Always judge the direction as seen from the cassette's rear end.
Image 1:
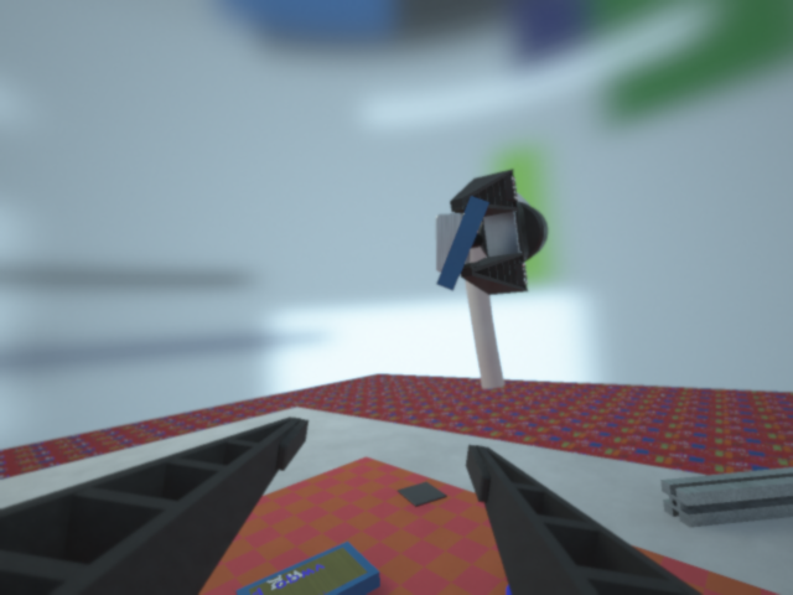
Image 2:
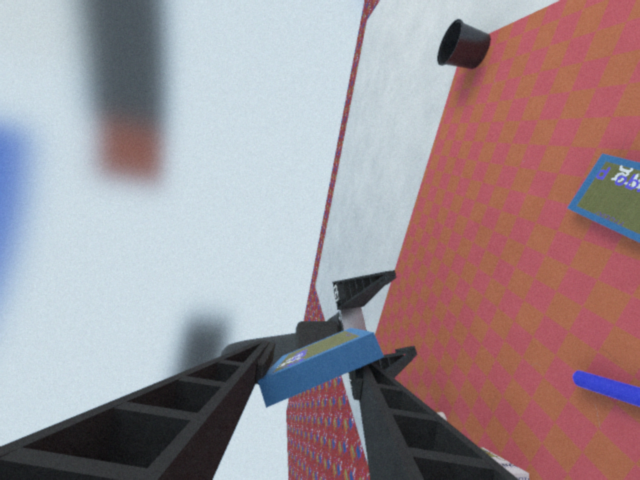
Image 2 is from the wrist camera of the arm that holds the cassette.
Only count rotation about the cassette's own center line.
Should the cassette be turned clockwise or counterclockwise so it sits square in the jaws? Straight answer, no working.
clockwise

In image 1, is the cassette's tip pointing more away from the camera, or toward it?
toward

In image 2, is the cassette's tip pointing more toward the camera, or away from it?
away

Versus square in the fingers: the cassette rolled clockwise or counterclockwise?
counterclockwise
